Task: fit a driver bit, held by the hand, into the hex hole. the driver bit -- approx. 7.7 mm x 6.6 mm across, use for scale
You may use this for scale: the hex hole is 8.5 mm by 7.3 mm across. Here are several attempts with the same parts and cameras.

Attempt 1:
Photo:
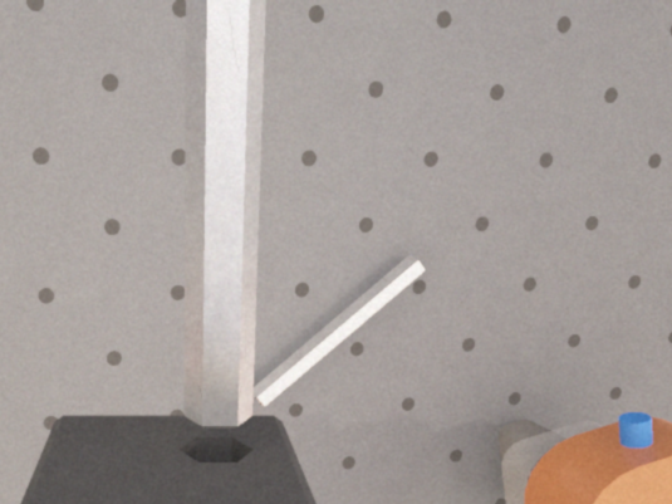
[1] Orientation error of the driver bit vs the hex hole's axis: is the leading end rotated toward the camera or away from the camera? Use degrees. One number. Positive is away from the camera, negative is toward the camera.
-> 0
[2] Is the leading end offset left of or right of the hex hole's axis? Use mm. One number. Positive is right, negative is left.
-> 0.1
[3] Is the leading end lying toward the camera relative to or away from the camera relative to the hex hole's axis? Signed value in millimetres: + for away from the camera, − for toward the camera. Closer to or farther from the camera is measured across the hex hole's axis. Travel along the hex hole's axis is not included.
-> 0.2
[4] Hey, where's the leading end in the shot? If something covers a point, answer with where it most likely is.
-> x=218, y=419
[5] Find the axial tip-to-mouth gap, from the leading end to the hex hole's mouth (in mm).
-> 3.6

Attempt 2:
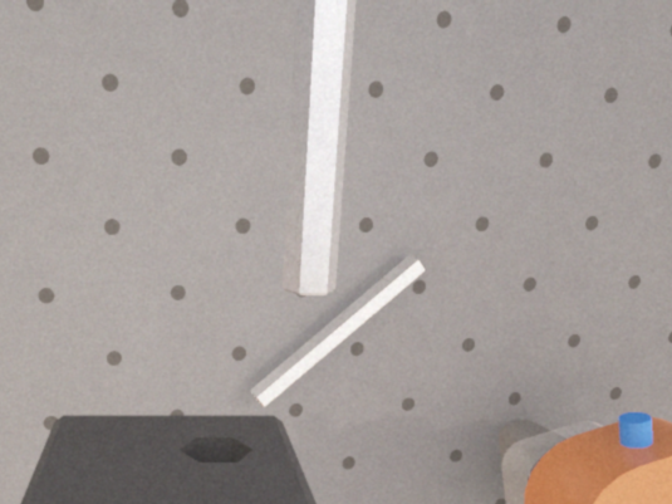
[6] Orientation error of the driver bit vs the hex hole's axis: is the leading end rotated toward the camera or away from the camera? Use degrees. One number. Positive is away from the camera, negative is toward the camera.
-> 2
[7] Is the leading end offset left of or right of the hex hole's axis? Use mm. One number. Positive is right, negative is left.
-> 10.9
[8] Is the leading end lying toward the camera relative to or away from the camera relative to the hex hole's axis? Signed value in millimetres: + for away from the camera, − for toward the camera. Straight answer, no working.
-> 30.2
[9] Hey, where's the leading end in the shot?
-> x=308, y=291
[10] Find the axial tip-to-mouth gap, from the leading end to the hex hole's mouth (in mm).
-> 12.8

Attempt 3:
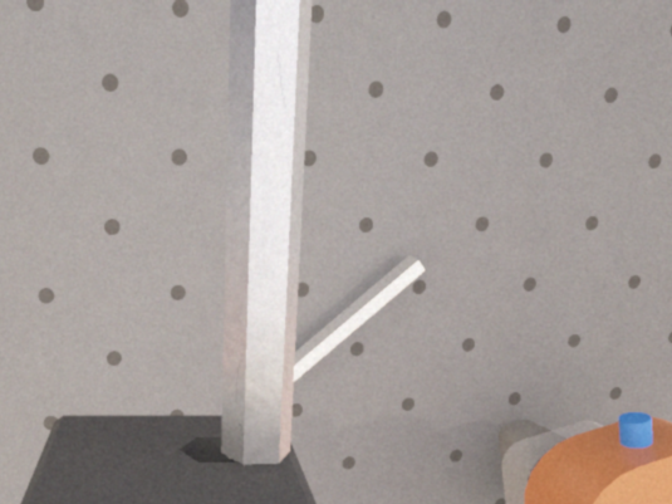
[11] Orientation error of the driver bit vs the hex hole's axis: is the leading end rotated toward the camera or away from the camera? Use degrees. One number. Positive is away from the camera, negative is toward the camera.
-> 0
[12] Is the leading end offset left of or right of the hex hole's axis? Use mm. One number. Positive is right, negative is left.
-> 4.4
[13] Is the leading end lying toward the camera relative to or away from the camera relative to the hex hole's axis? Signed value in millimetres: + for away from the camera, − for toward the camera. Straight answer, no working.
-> -1.7
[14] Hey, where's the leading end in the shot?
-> x=255, y=455
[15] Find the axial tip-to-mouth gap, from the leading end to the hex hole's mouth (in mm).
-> 0.2

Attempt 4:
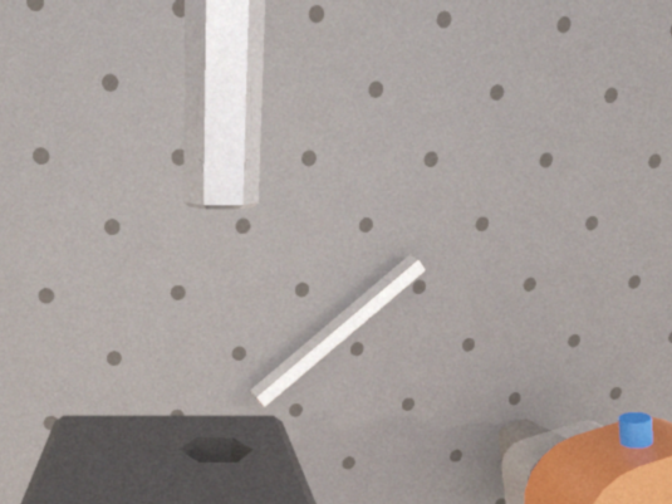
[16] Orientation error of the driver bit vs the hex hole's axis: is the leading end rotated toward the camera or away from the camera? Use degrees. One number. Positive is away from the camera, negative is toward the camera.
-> 0
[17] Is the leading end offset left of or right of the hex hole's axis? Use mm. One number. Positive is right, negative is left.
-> 0.0
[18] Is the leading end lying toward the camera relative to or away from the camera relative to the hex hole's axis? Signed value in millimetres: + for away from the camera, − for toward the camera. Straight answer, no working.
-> 0.0
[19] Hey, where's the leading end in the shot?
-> x=220, y=207
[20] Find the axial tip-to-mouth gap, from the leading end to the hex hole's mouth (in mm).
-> 26.9

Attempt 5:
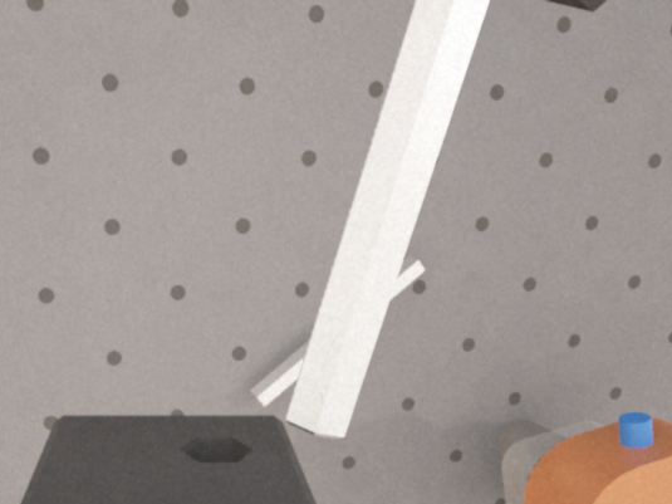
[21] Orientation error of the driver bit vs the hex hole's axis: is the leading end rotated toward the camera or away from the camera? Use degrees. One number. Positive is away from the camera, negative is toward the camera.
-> -6
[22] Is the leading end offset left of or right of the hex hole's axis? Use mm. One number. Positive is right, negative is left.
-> 10.9
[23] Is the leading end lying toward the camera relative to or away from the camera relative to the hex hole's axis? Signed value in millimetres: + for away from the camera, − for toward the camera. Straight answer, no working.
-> 2.7
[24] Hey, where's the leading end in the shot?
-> x=313, y=427
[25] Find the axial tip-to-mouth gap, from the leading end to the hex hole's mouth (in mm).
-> 2.1

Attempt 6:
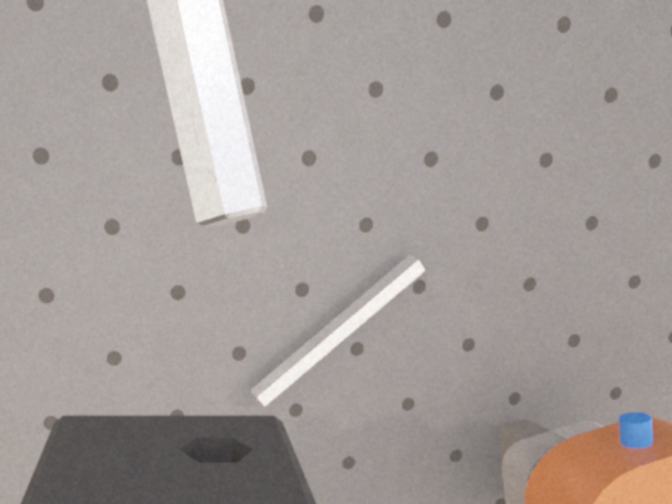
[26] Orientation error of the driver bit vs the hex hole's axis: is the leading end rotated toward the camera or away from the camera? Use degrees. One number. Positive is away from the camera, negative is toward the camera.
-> -10
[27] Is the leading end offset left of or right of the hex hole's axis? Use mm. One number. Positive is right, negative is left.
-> 1.3
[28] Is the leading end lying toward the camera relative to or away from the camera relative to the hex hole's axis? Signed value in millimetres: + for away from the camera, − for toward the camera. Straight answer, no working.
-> -2.1
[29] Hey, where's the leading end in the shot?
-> x=233, y=219
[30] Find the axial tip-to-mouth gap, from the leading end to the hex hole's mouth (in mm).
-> 25.8
